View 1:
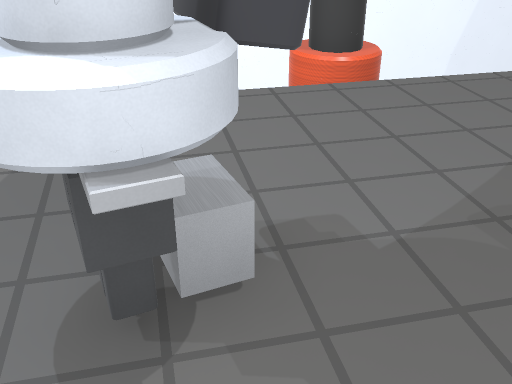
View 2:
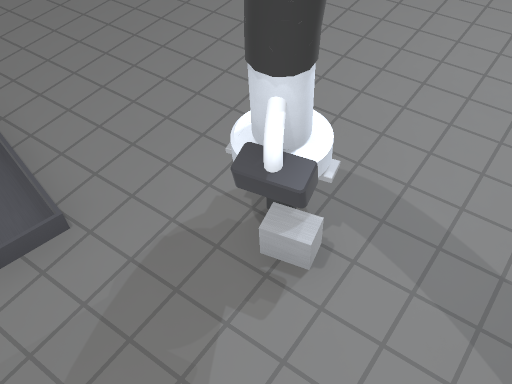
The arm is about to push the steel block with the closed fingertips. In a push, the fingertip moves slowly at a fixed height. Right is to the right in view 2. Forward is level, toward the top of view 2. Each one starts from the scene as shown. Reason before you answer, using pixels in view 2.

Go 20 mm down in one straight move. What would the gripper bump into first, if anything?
Path of the gripper's tip: (282, 206) to (282, 219)
Height above the table: 9 mm to -11 mm
After 10 mm, a finger hits the table at (274, 203).
Answer: The table

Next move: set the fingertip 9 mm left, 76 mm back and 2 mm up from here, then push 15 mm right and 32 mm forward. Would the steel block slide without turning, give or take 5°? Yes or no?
Center of mass: (291, 235)
Path: (274, 273) to (290, 242)
The line of the push goes through the center of mass.
That leaves almost no lever to turn it.
Answer: Yes

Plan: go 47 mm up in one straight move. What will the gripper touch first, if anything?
Path of the gripper's tip: (282, 206) to (282, 171)
Height above the table: 9 mm to 56 mm
Nothing is in the way.
Answer: Nothing
